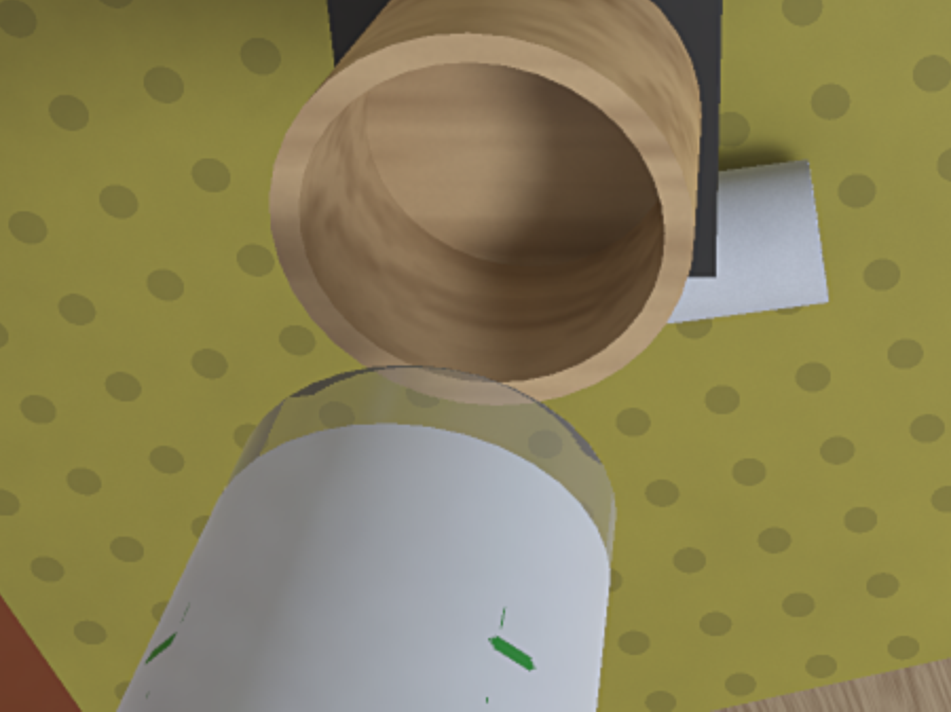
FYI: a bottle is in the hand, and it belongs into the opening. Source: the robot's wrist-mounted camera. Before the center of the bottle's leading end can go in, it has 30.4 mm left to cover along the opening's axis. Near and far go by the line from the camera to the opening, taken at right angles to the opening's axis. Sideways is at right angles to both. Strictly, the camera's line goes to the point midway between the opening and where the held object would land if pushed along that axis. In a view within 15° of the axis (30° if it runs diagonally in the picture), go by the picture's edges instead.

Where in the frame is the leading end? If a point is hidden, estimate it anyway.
(433, 490)
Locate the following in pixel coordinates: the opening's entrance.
(482, 231)
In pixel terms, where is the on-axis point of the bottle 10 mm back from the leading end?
(405, 589)
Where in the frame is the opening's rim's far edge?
(433, 372)
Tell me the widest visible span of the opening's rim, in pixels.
368
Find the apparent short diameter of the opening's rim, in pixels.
314
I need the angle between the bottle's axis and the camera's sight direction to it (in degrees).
48.5
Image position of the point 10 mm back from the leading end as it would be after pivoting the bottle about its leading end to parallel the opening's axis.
(403, 579)
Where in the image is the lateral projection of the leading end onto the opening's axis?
(412, 412)
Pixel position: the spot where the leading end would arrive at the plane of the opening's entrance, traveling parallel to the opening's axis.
(497, 297)
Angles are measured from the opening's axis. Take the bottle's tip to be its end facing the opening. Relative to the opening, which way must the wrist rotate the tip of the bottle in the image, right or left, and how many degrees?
Right, 2.2 degrees
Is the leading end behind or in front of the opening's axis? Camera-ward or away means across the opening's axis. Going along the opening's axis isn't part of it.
Behind
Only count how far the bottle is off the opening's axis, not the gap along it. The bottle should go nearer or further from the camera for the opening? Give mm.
Nearer, 7.4 mm.
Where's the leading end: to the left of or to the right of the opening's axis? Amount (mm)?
3.8 mm right
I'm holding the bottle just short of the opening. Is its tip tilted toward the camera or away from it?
Toward the camera.
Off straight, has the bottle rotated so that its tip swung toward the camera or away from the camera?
Toward the camera
